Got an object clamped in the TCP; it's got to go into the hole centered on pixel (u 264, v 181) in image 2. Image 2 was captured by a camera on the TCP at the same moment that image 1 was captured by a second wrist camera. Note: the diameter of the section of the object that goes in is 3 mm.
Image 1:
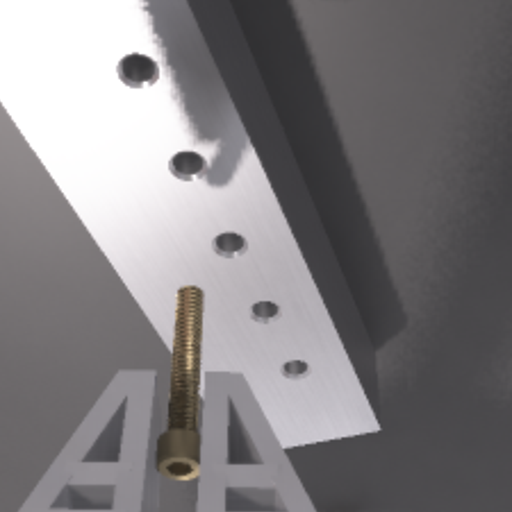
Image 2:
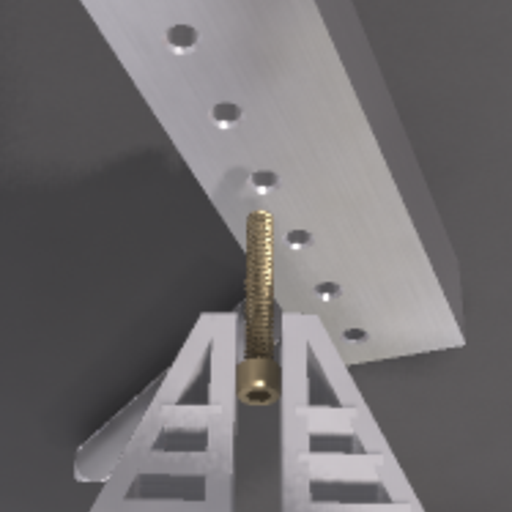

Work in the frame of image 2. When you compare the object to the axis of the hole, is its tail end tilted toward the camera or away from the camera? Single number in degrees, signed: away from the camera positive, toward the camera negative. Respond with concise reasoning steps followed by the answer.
If it were straight, the object would be seen about 53° from end-on
It's seen about 53° from end-on
Its tail end leans 53 - 53 = 0°
Answer: 0
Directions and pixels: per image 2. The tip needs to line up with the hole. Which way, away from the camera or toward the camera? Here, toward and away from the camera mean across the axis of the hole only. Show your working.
Image 2: tip at (260, 217), hole at (264, 181)
Image 1: tip at (190, 293), hole at (188, 166)
Let g be the gap along the axis, d the offset away from image 2's camera, and s the offset to the right in image 2
s ≈ -0.5 mm
In image 2 it looks 3.8 mm out along the axis: 0.78 g + 0.62 d = 3.8
In image 1 it looks 13.0 mm out along the axis: 0.66 g - 0.75 d + 0.07 s = 13.0
Solving: g = 11.0 mm, d = -7.7 mm
Answer: away
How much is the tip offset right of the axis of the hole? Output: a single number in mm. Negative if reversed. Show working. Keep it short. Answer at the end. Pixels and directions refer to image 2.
Tip at (260, 217), hole at (264, 181)
Gap along the axis ≈ 11.0 mm
Pushed straight in, it lands at (261, 139)
Its miss has a component of 4.0 px left
Scale that way ≈ 8.66 px/mm
Offset = 4.0 / 8.66 = 0.5 mm
Answer: -0.5
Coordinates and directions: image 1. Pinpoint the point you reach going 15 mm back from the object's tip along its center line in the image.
(183, 408)
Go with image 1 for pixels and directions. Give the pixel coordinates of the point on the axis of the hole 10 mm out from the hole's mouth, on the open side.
(183, 234)
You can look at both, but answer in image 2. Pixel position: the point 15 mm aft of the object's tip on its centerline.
(259, 335)
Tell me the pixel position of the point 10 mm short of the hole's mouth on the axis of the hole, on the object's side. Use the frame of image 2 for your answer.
(264, 250)
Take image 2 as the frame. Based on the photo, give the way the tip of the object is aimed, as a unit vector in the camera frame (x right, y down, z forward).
[0.04, -0.85, 0.53]
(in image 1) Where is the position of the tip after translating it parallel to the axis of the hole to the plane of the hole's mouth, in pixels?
(195, 219)
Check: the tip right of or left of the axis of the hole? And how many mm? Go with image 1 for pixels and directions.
1.1 mm right
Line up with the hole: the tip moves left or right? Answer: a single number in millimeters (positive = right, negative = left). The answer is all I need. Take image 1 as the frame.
-1.1
